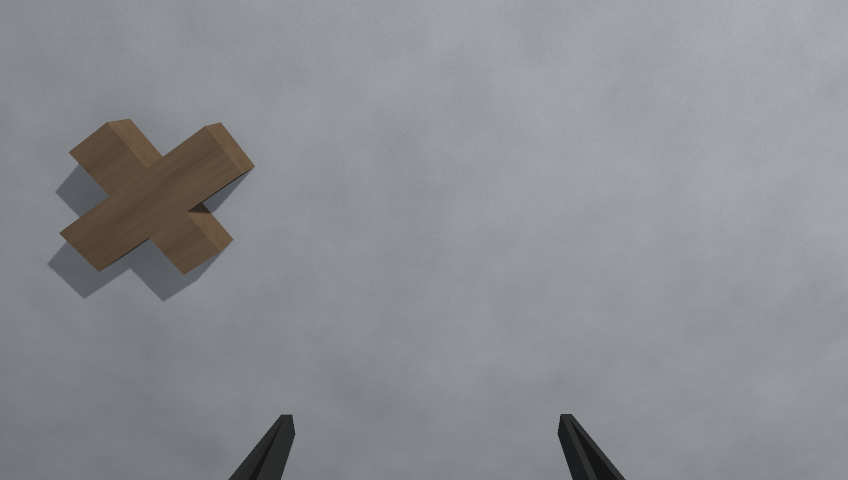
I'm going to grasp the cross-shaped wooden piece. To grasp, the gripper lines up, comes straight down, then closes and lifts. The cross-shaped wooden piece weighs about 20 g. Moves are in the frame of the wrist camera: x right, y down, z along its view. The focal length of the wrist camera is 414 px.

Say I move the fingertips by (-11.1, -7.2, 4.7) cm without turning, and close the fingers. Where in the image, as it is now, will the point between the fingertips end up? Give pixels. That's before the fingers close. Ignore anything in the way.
(159, 202)

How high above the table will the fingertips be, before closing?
0.6 cm

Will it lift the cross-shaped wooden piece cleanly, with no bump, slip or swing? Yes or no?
Yes
